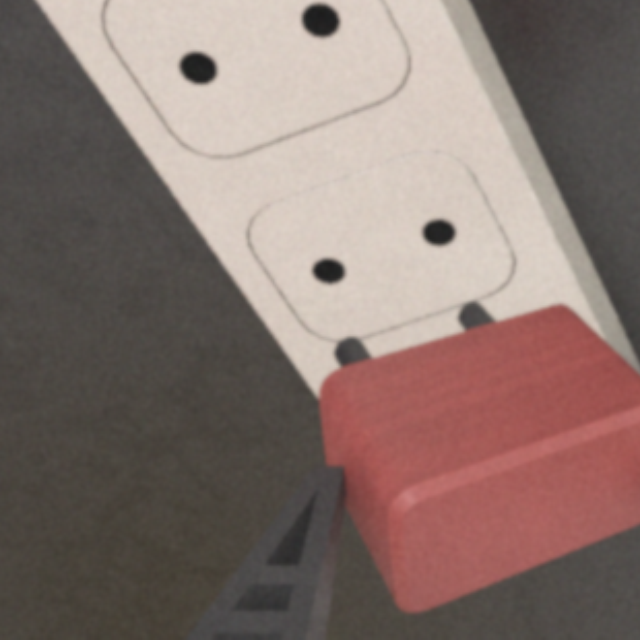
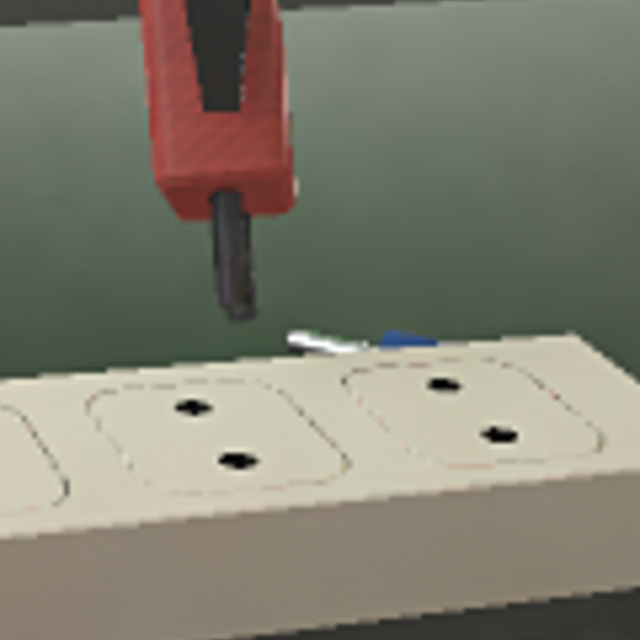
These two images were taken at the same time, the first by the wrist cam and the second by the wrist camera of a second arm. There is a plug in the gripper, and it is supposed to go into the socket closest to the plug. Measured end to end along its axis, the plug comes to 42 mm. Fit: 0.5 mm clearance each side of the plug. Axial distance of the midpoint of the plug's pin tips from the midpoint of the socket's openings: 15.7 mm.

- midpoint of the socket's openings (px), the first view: (383, 252)
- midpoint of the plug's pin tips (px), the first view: (410, 330)
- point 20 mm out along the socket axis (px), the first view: (373, 339)
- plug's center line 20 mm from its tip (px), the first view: (466, 404)
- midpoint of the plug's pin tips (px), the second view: (238, 314)
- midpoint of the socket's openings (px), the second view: (215, 433)
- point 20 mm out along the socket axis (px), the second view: (222, 296)
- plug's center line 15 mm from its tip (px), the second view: (229, 204)
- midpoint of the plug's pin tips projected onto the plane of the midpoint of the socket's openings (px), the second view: (232, 421)
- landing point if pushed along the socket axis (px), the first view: (415, 262)
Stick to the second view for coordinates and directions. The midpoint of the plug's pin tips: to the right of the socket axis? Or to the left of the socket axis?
right
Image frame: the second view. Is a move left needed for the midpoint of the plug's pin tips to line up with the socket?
yes
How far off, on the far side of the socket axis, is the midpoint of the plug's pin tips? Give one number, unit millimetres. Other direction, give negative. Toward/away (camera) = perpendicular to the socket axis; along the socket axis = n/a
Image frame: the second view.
4.8
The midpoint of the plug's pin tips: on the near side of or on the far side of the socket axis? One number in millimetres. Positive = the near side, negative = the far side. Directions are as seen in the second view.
-4.8
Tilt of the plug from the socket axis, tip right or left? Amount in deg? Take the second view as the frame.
8° right
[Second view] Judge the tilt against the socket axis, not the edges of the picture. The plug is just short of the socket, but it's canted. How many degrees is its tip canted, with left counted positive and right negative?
-8°
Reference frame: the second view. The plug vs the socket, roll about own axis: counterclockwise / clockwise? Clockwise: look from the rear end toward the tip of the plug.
clockwise
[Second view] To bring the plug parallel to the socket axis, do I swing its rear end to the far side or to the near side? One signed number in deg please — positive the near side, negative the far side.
25
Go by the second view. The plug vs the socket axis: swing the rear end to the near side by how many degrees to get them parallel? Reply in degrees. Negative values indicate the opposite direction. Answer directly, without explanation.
25
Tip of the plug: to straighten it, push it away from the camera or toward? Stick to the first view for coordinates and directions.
Toward
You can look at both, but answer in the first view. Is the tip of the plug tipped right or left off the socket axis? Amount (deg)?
23° left
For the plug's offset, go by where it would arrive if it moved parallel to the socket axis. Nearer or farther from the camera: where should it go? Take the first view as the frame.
nearer
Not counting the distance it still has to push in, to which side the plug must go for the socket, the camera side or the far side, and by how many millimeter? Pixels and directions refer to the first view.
To the camera side, 1.6 mm.
